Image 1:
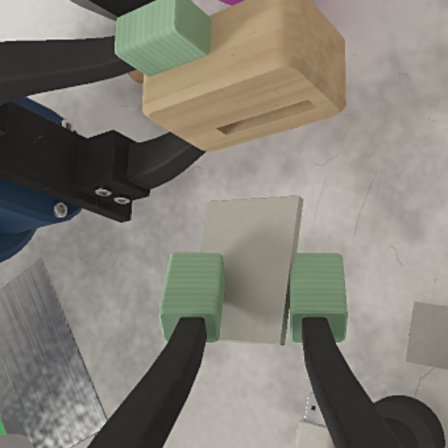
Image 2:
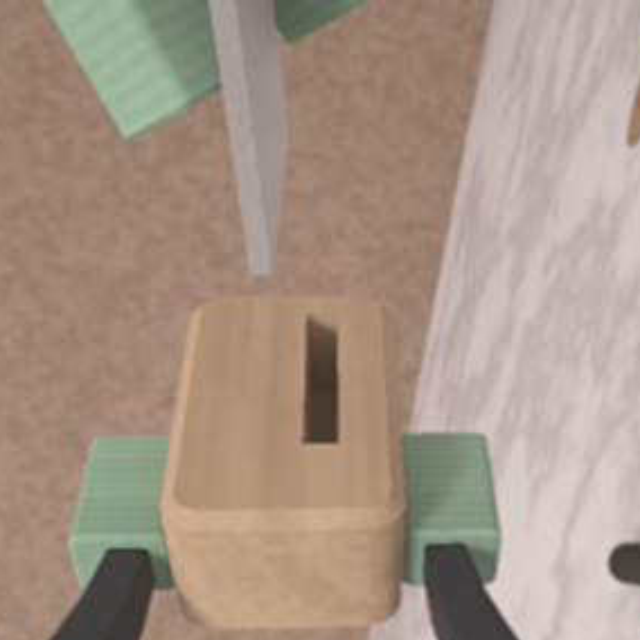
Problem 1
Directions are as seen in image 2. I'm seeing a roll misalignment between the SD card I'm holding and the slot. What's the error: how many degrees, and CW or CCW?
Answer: 3° CW
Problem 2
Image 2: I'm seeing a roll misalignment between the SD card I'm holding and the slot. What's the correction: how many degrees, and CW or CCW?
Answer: 3° CCW
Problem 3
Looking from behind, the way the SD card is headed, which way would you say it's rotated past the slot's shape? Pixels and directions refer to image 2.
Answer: Clockwise.
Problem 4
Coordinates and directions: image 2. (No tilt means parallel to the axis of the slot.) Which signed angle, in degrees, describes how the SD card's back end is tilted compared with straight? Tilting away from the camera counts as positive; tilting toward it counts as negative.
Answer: -7°
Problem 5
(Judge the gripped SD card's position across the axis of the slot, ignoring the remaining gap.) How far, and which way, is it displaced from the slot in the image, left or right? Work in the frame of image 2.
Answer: 4.7 mm left
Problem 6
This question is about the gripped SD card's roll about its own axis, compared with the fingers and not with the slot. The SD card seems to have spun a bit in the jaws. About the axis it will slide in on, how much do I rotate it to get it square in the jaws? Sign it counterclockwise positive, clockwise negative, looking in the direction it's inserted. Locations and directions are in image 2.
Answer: -29°
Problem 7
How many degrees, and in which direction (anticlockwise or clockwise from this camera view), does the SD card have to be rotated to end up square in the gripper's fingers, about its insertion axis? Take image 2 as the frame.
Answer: 29°, clockwise
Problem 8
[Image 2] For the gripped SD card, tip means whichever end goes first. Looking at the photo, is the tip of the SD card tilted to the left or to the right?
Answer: To the right.
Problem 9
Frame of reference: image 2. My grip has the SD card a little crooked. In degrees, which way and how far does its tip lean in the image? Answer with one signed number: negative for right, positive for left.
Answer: -3°
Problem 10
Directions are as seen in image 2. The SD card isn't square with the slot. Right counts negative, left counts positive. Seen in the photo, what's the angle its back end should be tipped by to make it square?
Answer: -3°
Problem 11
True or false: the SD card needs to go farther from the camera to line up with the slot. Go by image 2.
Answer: False
